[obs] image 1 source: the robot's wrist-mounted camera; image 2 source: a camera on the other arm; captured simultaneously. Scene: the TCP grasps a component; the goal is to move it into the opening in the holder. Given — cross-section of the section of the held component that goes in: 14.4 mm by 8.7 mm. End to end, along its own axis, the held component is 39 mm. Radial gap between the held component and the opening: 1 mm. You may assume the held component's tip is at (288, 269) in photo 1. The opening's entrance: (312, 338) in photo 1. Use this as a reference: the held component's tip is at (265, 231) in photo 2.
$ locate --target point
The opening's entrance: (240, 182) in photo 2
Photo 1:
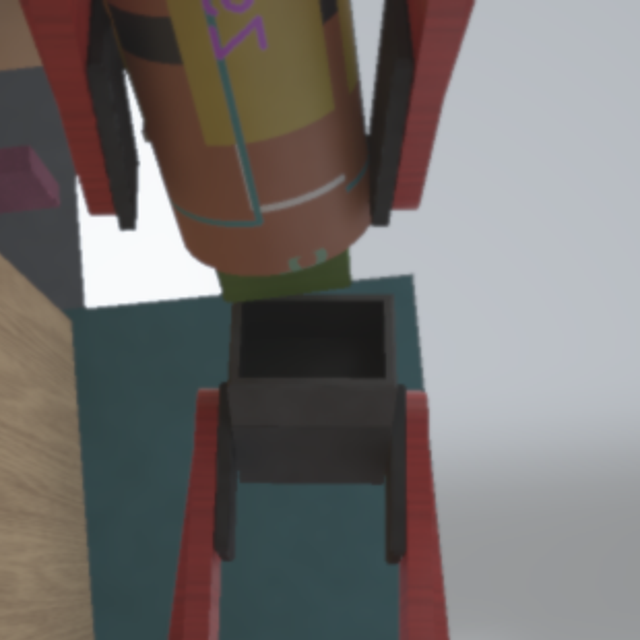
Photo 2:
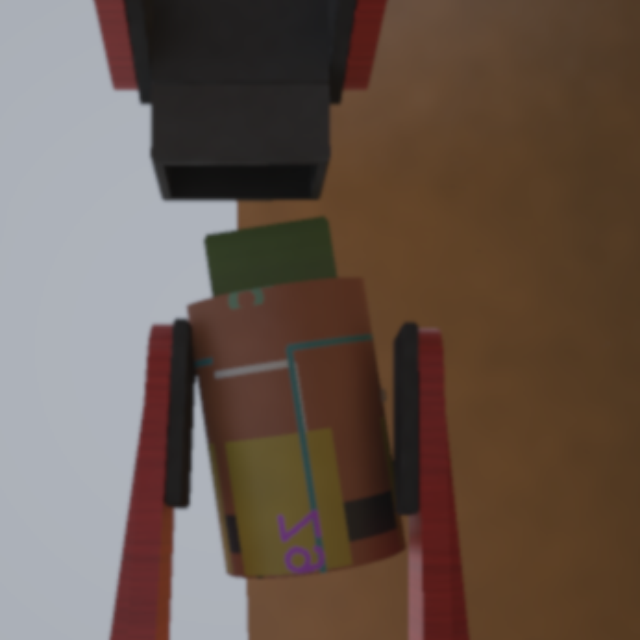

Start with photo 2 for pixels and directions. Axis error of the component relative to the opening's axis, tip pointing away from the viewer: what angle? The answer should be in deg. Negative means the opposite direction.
-7
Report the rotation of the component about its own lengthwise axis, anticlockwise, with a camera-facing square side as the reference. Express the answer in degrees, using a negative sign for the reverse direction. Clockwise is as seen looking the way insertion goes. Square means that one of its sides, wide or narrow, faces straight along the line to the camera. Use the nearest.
-1
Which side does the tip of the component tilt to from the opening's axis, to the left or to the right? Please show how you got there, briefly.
Tip at (265, 231)
30 mm back along its center line: (304, 483)
If it were straight, that would be at (266, 487)
The difference has a component of 38.5 px to the right
At about 8.68 px/mm, that's 38.5 / 8.68 = 4.4 mm
Its rear end leans asin(4.4 / 30) = 8° that way, so its tip points to the left
Answer: Left
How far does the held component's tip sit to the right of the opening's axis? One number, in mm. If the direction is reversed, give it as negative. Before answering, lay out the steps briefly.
Tip at (265, 231), opening at (240, 182)
Gap along the axis ≈ 3.5 mm
Pushed straight in, it lands at (265, 203)
Its miss has a component of 24.2 px to the right
Scale that way ≈ 8.65 px/mm
Offset = 24.2 / 8.65 = 2.8 mm
Answer: 2.8
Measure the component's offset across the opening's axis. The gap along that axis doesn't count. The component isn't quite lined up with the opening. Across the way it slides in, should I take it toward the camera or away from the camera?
toward
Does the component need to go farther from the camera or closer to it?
Closer to the camera, by 7.0 mm.
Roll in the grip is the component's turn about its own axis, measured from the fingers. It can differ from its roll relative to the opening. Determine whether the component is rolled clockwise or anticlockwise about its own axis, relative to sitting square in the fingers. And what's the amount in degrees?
Clockwise, 2°
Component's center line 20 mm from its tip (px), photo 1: (254, 119)
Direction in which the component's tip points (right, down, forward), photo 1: [0.18, 0.55, 0.82]
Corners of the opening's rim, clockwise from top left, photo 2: (162, 164), (318, 164), (310, 198), (171, 198)
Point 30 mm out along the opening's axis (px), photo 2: (241, 453)
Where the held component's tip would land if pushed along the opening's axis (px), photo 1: (288, 288)
